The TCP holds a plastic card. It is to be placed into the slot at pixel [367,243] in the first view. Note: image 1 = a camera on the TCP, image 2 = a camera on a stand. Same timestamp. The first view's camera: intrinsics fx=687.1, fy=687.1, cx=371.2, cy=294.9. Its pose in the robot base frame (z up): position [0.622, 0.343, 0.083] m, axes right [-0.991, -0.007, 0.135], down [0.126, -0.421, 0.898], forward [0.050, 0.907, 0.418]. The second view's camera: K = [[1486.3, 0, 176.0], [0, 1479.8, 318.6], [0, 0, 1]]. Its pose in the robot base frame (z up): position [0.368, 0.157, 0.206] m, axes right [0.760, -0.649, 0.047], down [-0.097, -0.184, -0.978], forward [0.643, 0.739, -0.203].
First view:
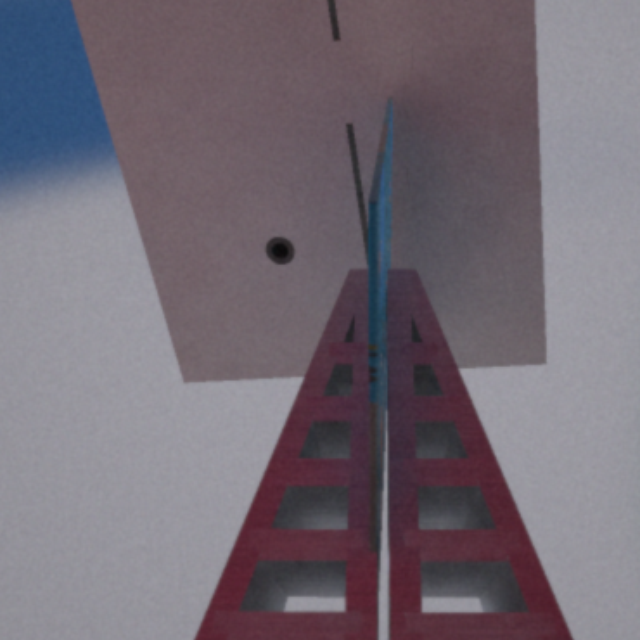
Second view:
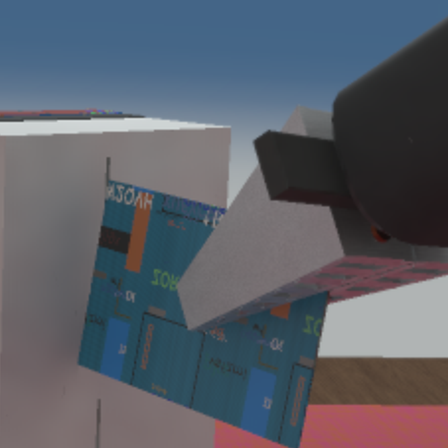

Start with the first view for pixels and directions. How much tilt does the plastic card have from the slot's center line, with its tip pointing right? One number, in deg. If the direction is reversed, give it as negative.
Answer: -3

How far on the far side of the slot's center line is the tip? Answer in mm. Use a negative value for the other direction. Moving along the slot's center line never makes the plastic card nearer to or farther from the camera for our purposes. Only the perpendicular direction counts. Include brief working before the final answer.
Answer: The first view: tip at (389, 222), slot at (367, 243)
The second view: tip at (93, 272), slot at (104, 251)
Let g be the gap along the axis, d the offset away from the first view's camera, and s the offset to the right in the first view
s ≈ 3.3 mm
In the first view it looks -6.1 mm out along the axis: 0.39 g + 0.92 d - 0.02 s = -6.1
In the second view it looks -2.0 mm out along the axis: 0.72 g + 0.14 d - 0.68 s = -2.0
Solving: g = 1.8 mm, d = -7.3 mm
=> -7.3

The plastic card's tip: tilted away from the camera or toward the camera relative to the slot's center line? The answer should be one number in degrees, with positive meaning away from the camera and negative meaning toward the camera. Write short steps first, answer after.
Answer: Tip at (389, 222)
50 mm back along its center line: (383, 313)
If it were straight, that would be at (357, 330)
The difference has a component of 23.1 px toward the camera
At about 5.65 px/mm, that's 23.1 / 5.65 = 4.1 mm
Its rear end leans asin(4.1 / 50) = 5° that way, so its tip points away from the camera
=> +5

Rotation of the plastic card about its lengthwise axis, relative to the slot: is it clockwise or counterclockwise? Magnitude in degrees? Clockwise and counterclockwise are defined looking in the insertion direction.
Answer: clockwise, 7 deg

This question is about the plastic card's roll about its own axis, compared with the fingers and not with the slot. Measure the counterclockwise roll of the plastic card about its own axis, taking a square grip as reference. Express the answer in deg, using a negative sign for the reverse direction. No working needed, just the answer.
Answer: 0
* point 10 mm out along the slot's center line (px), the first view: (361, 260)
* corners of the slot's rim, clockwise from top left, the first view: (346, 127), (353, 127), (385, 344), (379, 344)
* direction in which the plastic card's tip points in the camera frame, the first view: [0.04, -0.38, 0.92]
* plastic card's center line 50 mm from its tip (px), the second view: (216, 312)
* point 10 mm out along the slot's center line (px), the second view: (129, 256)
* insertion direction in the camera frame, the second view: [-0.74, -0.17, 0.65]
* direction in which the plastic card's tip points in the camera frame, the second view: [-0.68, -0.23, 0.70]
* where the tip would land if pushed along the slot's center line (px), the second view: (89, 271)
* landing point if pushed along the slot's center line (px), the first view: (390, 219)

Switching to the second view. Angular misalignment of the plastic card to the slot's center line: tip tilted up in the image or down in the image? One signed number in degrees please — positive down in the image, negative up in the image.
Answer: -4
